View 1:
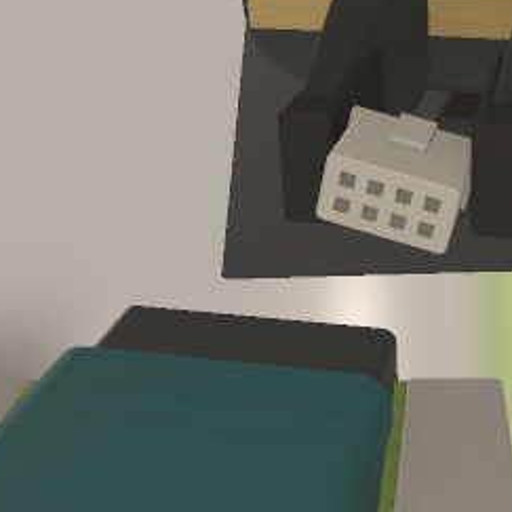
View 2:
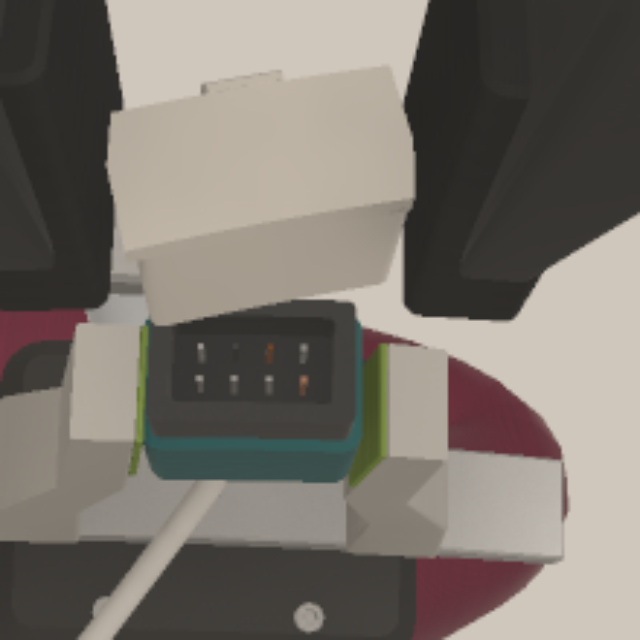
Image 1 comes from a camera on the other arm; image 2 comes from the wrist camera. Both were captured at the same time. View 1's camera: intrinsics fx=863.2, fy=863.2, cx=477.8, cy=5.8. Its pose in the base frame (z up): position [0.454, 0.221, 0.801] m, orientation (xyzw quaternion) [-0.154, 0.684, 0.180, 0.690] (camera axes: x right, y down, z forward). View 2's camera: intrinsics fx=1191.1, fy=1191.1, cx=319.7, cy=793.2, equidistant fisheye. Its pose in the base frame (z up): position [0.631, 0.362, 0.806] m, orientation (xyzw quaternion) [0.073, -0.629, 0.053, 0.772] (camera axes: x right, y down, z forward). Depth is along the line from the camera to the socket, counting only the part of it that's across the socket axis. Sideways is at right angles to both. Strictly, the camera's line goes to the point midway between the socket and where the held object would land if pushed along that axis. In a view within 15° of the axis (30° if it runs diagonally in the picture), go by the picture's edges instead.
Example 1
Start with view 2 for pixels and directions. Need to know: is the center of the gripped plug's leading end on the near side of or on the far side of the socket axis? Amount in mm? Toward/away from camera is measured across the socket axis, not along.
near side, 6.6 mm
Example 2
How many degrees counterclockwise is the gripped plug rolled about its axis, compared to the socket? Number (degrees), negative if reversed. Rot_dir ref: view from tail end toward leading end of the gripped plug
14
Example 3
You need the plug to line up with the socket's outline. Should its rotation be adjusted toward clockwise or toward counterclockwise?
It should be adjusted toward clockwise.
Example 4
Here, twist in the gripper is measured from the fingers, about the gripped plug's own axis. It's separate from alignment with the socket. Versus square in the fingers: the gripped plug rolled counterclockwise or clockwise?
counterclockwise
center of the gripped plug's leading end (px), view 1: (386,205)
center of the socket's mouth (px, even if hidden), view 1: (263,393)
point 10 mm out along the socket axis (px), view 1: (300,323)
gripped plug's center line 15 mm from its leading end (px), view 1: (409,158)
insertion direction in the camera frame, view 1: [-0.14, 0.28, -0.95]
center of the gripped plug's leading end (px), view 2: (258,247)
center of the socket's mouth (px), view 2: (252,358)
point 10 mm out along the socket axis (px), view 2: (253,328)
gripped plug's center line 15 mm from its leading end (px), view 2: (260,160)
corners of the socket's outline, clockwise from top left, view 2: (170,315), (336,318), (335,404), (166,401)
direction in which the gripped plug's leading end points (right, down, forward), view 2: [-0.06, -0.02, 1.00]
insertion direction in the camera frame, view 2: [-0.06, -0.02, 1.00]
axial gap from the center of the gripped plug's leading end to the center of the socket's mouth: 46.1 mm
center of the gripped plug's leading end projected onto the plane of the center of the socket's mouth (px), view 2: (253,409)
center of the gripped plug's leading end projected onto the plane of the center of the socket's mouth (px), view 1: (264,453)
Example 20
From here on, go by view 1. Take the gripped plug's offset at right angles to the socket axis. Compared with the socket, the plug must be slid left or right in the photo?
Left
